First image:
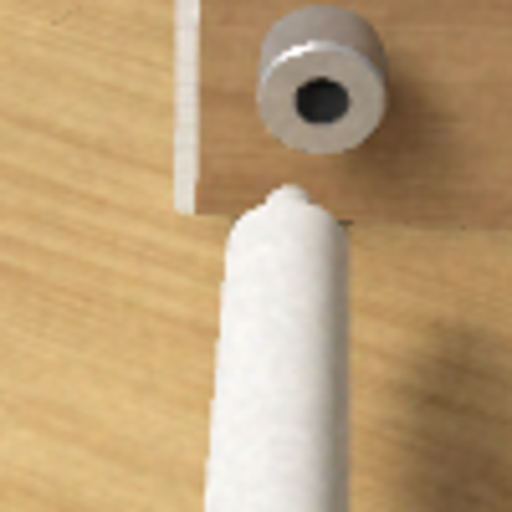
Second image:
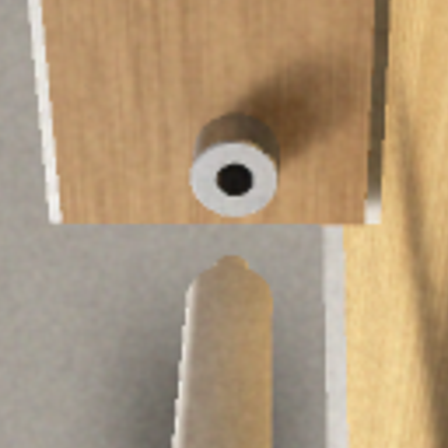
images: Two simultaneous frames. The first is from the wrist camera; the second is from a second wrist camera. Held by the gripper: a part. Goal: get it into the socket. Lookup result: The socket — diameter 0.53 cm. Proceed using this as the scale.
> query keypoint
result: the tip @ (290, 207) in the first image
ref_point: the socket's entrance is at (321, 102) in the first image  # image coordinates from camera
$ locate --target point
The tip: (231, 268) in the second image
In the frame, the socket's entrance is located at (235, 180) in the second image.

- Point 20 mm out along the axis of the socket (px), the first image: (319, 212)
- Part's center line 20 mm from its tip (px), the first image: (285, 336)
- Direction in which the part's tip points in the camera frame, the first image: [0.03, -0.56, 0.83]
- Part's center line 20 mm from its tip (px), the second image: (226, 357)
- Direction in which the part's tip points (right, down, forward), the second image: [0.03, -0.56, 0.83]
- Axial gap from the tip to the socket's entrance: 19.5 mm
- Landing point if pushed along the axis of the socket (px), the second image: (235, 195)
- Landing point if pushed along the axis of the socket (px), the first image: (295, 100)
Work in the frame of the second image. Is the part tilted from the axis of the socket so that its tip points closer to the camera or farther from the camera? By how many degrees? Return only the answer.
0°
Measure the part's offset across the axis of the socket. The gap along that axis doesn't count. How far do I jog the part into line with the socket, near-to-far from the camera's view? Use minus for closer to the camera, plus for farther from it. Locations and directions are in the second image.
-2.6 mm
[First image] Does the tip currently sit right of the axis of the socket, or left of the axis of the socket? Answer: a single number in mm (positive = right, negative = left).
-2.6
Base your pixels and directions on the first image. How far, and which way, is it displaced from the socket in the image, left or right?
2.6 mm left
